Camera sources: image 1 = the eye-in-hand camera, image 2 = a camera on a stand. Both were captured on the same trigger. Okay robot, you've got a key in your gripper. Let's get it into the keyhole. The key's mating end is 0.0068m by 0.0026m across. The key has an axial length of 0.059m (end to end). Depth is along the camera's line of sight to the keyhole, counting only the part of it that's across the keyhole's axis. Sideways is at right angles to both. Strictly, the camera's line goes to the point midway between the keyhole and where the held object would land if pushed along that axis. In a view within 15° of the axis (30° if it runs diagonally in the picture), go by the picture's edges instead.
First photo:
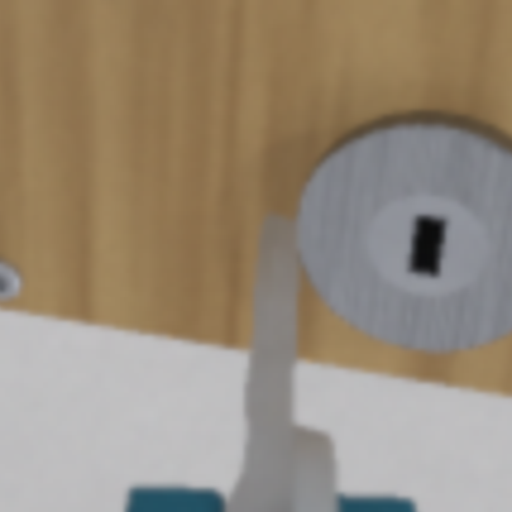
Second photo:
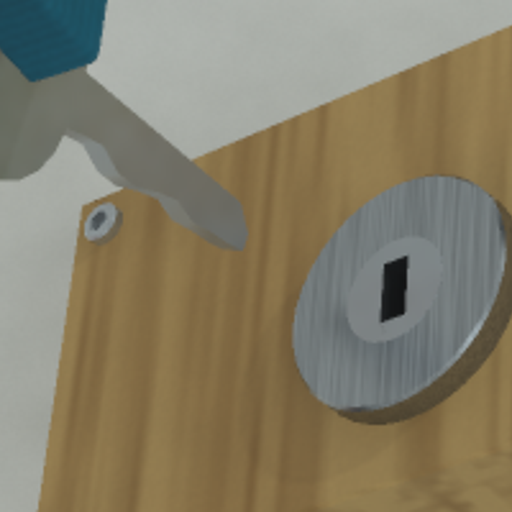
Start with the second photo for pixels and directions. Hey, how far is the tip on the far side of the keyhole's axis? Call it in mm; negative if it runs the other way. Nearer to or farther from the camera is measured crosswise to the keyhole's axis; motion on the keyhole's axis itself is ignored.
+15
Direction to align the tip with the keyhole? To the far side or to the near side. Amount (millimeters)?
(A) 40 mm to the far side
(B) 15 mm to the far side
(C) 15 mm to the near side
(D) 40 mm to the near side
C
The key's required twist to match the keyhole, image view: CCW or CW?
CCW
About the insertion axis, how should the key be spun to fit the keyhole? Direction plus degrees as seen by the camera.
CCW 18°
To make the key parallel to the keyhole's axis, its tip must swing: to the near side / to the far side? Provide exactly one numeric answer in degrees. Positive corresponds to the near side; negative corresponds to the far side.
+12
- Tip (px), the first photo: (276, 223)
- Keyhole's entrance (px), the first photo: (427, 245)
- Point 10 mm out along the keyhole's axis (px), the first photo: (414, 299)
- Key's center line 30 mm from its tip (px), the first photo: (266, 440)
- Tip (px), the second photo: (235, 241)
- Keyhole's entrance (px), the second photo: (394, 289)
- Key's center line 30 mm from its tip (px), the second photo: (82, 116)
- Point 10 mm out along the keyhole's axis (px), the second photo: (337, 245)
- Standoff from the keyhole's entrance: 9 mm
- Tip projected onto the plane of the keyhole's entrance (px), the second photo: (290, 281)
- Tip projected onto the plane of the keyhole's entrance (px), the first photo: (293, 174)
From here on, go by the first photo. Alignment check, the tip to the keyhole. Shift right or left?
Right
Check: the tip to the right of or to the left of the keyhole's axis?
Left
